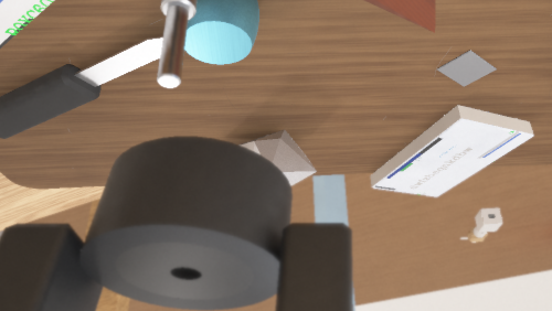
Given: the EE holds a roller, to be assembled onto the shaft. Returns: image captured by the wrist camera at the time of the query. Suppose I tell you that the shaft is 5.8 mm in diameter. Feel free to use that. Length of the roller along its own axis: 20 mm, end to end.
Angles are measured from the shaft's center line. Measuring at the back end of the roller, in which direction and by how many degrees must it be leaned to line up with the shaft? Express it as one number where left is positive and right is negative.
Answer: -7°
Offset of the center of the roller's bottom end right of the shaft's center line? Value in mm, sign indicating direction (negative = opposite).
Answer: 10.6
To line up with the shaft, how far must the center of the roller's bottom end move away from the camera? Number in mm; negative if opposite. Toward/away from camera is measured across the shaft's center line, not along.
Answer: -1.7
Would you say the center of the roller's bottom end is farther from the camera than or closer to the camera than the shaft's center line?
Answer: farther
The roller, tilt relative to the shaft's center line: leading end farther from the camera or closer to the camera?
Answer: farther
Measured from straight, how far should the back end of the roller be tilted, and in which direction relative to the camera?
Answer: 8°, away from the camera
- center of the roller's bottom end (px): (204, 188)
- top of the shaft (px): (168, 82)
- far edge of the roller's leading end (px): (196, 228)
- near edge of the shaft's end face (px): (168, 76)
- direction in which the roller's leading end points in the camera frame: [0.00, -0.74, 0.67]
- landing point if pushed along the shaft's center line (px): (211, 90)
